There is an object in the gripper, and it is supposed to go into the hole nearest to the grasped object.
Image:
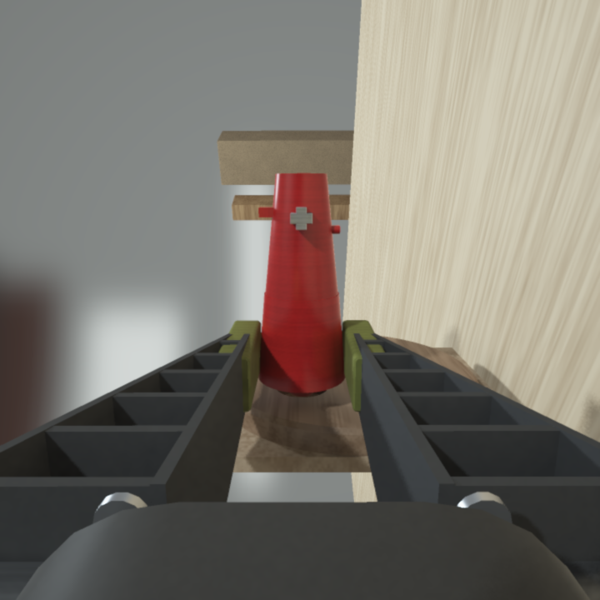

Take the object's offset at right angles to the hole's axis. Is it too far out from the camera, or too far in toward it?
Too far in toward the camera, 8.8 mm.
